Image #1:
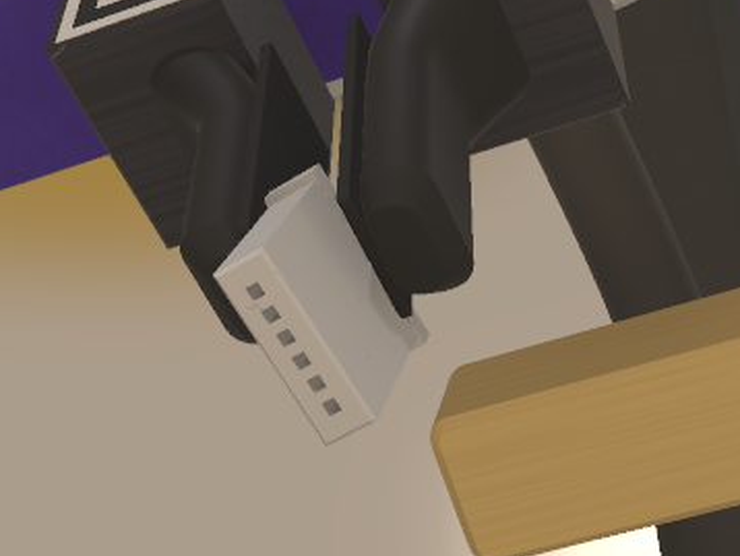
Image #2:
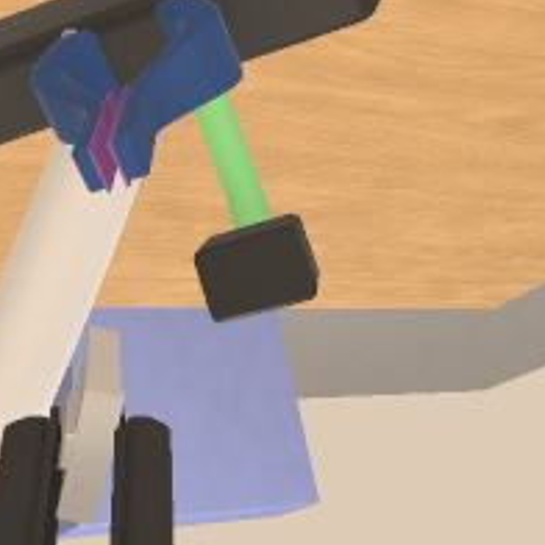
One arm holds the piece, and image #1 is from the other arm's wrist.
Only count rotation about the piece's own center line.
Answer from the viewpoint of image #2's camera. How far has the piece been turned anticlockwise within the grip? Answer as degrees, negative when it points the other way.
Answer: -13

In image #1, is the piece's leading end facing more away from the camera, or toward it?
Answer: toward

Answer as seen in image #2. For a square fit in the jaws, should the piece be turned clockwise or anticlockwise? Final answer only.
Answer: anticlockwise
